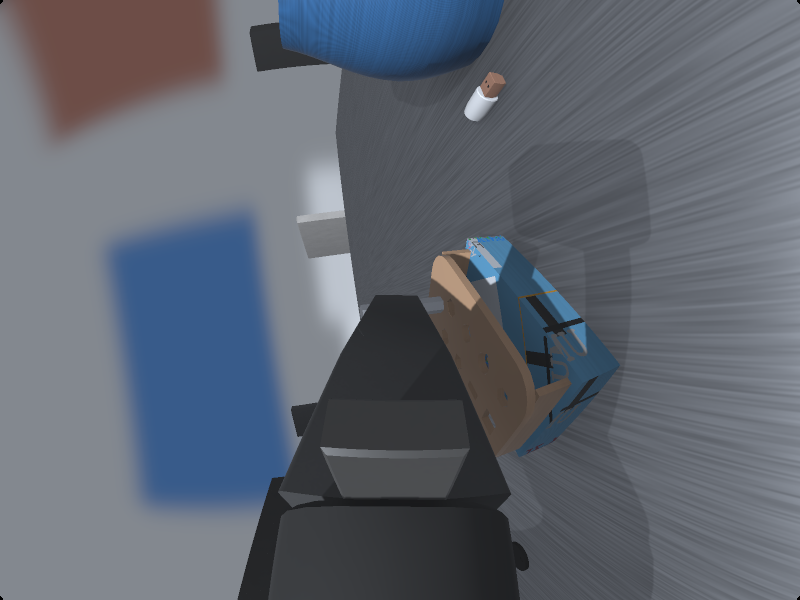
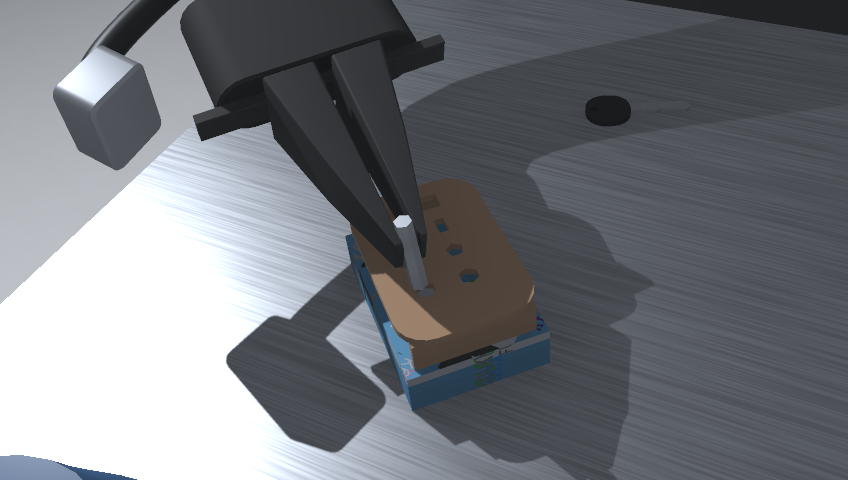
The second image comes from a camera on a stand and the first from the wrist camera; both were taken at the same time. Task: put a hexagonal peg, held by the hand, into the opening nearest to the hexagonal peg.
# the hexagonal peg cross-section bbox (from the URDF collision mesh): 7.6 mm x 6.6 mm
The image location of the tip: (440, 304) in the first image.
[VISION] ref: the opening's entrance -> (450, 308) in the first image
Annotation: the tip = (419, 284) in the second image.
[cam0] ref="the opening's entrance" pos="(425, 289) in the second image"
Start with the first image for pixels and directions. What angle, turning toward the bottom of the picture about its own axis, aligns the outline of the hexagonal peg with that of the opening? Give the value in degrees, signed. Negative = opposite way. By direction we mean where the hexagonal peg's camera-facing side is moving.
5.0
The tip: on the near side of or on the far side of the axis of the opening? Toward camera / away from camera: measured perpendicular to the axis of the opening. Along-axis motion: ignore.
near side
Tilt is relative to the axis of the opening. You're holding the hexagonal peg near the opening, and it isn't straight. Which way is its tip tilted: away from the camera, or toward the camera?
away
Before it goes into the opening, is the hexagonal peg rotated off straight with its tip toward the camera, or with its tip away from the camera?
It's rotated with its tip away from the camera.
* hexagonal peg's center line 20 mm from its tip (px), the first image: (399, 309)
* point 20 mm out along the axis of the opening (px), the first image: (410, 314)
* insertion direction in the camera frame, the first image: [0.96, -0.15, 0.23]
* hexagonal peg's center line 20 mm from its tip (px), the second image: (410, 251)
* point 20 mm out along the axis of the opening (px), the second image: (421, 256)
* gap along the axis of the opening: 5.4 mm
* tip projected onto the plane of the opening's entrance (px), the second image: (420, 292)
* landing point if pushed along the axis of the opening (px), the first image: (451, 302)
